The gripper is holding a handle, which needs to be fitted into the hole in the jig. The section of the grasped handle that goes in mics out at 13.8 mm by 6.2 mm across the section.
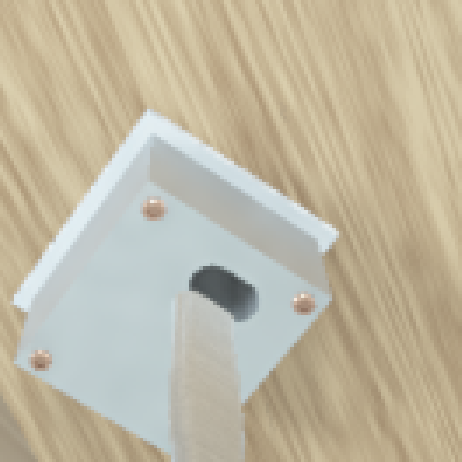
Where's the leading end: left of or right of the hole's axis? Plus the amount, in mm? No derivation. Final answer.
left, 5 mm
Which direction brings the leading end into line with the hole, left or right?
right
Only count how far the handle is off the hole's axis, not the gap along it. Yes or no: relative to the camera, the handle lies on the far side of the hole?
No
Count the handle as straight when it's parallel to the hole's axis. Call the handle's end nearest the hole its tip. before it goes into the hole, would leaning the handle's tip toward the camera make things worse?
no
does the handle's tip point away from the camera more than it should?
yes
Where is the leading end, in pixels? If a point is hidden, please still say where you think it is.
(203, 305)
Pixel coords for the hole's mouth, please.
(224, 293)
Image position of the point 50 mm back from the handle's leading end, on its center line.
(206, 423)
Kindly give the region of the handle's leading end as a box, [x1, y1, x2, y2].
[186, 292, 221, 319]
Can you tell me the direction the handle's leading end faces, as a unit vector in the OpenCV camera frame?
[0.04, -0.28, 0.96]
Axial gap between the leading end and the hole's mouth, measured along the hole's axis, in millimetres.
56 mm
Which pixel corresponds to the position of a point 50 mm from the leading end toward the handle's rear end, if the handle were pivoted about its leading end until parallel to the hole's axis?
(207, 450)
